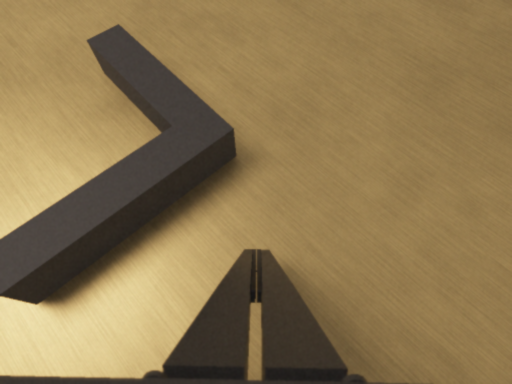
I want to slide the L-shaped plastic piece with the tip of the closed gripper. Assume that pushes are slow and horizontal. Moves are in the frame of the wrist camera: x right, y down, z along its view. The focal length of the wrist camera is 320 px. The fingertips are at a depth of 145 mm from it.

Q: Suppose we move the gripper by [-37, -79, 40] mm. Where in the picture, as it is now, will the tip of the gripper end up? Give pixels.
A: [193, 103]

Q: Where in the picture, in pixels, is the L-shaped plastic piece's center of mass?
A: [137, 145]

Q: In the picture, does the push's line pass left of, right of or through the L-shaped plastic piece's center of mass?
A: Right of it

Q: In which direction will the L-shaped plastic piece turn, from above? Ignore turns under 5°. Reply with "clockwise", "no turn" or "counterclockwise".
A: counterclockwise
